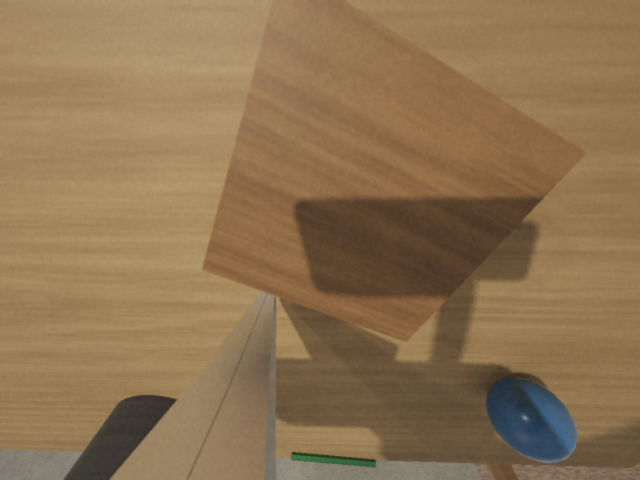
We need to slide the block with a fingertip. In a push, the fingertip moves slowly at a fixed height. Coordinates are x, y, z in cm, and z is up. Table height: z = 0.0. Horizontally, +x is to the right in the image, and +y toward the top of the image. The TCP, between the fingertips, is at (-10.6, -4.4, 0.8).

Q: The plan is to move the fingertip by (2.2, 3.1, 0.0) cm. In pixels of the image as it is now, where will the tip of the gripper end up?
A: (321, 231)

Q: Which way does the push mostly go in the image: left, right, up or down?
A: up

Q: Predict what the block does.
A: It slides along with almost no turn.

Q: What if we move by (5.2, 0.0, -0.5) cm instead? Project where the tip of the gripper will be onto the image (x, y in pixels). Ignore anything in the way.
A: (388, 289)

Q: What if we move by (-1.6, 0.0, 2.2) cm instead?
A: (212, 337)

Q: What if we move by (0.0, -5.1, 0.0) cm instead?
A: (280, 367)
